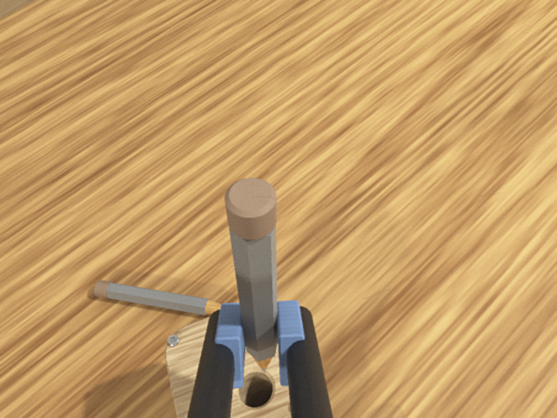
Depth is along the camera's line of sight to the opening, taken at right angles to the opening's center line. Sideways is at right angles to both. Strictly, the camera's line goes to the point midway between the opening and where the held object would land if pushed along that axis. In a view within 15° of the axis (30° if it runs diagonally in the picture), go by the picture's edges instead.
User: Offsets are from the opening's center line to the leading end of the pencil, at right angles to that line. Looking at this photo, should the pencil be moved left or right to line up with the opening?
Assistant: It should be moved left.
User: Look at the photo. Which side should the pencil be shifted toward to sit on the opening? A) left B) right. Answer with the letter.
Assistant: A
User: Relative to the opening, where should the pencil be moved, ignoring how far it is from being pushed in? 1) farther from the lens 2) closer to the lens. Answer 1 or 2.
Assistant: 1
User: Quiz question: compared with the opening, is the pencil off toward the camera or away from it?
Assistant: Toward it
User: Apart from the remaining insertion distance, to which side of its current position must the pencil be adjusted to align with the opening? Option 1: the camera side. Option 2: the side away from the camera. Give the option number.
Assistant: 2
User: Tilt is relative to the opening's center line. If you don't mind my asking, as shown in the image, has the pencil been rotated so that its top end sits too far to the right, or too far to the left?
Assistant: Its top end sits 7° too far to the right.
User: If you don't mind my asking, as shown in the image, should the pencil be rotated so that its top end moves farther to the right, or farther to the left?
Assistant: Its top end should move 7° farther to the left.
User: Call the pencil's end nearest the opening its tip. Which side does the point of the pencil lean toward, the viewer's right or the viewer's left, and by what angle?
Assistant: The viewer's left, 7°
